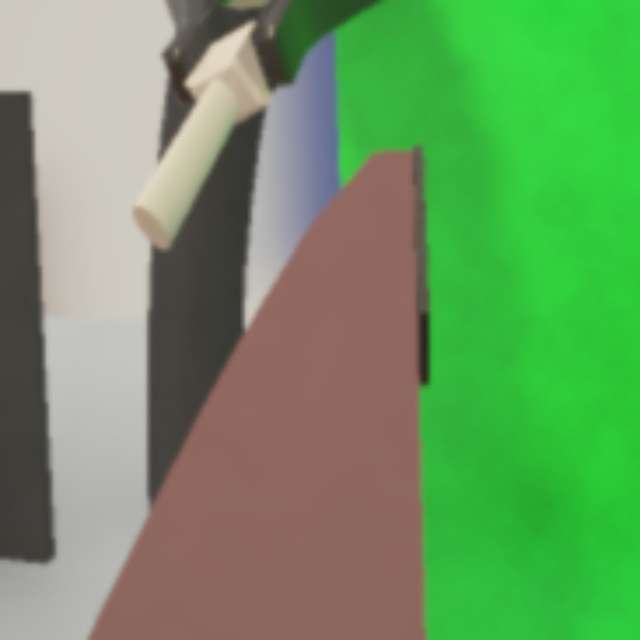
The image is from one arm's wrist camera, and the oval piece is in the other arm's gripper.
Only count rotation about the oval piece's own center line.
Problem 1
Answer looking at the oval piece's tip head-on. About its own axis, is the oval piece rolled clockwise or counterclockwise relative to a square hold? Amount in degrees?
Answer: 16.0 degrees counterclockwise
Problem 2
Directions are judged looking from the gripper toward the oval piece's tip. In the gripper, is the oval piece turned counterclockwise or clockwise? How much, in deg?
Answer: 16.0 degrees clockwise
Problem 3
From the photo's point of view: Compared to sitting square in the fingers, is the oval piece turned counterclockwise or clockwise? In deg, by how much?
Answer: 16.0 degrees counterclockwise
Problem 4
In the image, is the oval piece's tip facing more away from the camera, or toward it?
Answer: Toward
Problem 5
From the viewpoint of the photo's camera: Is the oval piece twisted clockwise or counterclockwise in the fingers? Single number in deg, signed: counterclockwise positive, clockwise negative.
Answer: +16.0
